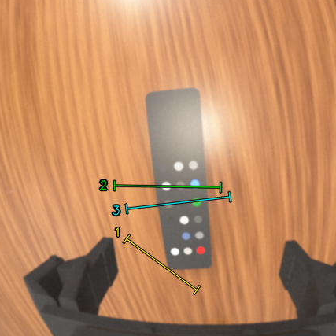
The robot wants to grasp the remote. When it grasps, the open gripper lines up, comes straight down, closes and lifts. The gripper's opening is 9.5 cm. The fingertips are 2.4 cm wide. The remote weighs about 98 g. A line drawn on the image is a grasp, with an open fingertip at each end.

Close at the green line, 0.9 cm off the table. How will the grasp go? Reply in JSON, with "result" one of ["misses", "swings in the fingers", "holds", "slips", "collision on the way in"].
{"result": "holds"}
